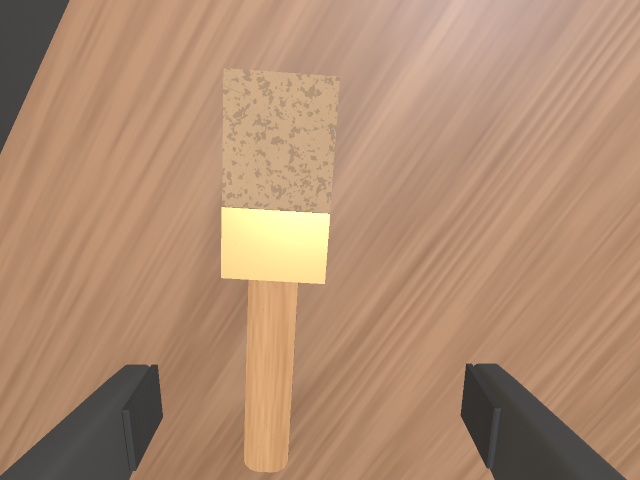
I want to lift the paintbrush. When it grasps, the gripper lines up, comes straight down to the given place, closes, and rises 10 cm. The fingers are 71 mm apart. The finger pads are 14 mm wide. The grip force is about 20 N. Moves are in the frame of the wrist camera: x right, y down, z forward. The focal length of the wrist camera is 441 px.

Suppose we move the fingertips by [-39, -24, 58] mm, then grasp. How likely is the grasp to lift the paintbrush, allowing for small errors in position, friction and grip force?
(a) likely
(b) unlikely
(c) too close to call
b

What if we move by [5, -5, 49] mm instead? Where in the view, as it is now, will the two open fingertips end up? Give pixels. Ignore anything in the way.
[225, 327] and [430, 327]

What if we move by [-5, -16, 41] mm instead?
[191, 299] and [408, 299]

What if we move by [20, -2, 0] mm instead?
[244, 380] and [545, 379]
